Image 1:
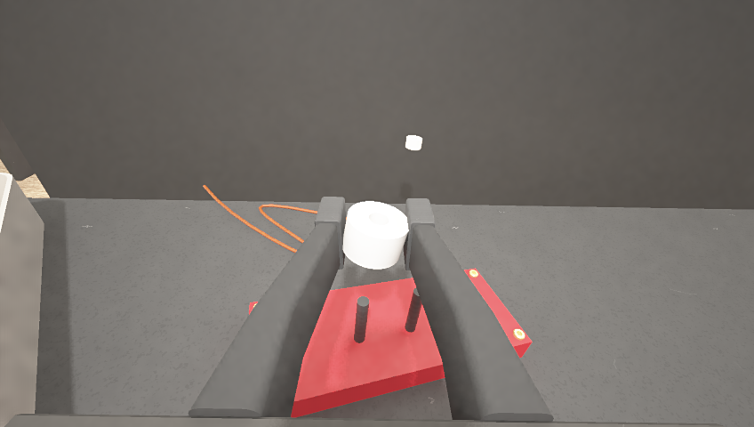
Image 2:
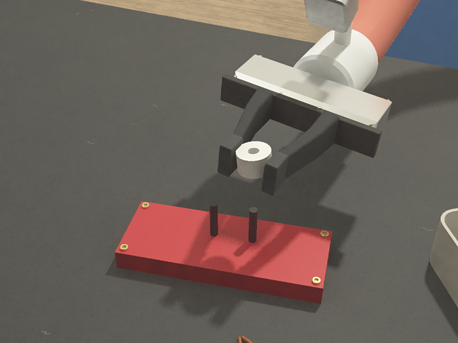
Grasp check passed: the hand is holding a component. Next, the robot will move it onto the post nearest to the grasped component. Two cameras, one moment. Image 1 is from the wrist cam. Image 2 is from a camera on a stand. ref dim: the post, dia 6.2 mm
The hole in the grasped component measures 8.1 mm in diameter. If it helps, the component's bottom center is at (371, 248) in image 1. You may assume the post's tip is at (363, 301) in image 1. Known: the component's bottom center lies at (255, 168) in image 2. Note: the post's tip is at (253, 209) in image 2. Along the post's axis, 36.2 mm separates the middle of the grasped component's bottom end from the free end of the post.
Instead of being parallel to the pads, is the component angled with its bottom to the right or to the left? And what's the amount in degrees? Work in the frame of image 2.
right, 10.9 degrees
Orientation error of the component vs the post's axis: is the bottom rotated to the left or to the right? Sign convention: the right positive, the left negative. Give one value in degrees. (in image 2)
5.9
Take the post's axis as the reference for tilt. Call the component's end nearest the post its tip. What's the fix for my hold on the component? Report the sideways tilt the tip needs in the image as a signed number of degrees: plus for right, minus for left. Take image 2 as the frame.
-5.9°
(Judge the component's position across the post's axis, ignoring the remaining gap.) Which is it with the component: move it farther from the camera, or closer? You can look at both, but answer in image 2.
Move it closer to the camera, 2 mm.
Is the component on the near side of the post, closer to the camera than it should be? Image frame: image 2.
No
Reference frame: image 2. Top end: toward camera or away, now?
away
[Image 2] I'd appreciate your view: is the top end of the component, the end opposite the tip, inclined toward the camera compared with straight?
No
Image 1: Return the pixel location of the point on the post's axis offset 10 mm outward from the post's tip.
(364, 287)
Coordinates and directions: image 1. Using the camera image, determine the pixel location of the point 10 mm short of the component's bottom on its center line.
(376, 229)
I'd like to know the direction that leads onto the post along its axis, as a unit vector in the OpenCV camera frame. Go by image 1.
[-0.09, 0.83, 0.55]
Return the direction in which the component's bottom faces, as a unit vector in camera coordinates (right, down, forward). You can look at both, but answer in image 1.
[-0.21, 0.82, 0.54]
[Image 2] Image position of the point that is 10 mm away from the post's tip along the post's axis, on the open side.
(253, 199)
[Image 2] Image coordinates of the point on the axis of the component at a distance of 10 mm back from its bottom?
(254, 157)
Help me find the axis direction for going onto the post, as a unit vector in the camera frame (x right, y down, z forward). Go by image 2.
[0.00, 0.79, 0.61]
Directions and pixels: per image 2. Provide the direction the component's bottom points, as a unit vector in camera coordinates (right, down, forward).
[0.10, 0.82, 0.57]
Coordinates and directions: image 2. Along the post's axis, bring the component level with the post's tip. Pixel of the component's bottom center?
(253, 207)
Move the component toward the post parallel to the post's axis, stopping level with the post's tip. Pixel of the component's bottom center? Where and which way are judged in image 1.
(365, 304)
